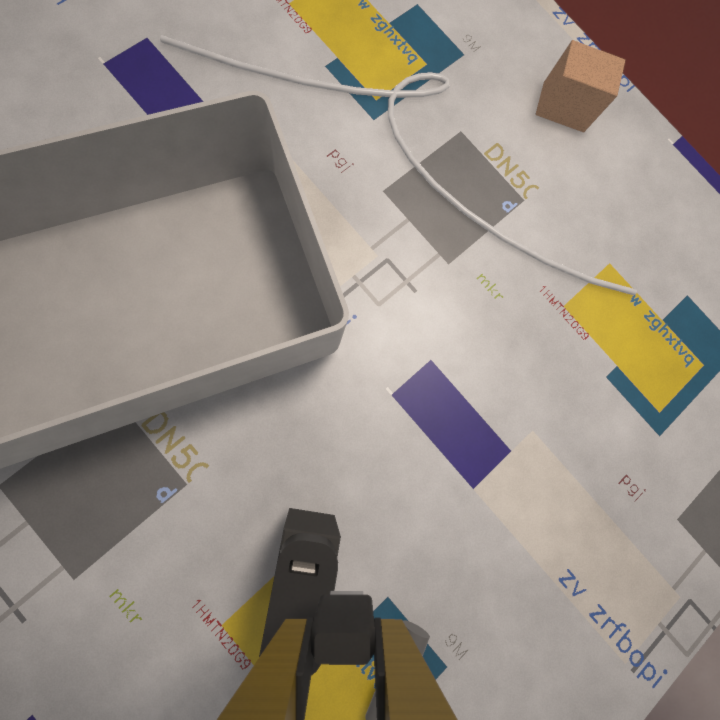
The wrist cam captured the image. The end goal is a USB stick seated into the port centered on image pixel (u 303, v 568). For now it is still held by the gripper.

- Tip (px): (346, 597)
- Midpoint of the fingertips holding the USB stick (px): (343, 639)
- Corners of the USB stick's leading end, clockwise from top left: (330, 590), (363, 590), (363, 604), (330, 604)
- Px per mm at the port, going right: 2.4
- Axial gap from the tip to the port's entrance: 29.2 mm
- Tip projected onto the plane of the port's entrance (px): (341, 571)
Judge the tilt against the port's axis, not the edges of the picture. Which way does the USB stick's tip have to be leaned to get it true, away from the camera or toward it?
Toward
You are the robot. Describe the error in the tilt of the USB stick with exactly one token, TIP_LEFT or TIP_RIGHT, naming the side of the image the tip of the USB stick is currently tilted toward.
TIP_RIGHT
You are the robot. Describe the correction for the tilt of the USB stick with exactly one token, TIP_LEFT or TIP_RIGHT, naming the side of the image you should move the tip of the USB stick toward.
TIP_LEFT
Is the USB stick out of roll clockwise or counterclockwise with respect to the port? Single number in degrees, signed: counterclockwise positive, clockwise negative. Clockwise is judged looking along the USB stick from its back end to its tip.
9
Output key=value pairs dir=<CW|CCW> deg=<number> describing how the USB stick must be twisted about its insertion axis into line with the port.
dir=CW deg=9
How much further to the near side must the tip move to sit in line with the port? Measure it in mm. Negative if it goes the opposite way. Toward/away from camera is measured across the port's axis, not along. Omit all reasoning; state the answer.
3.6
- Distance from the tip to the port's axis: 16.0 mm
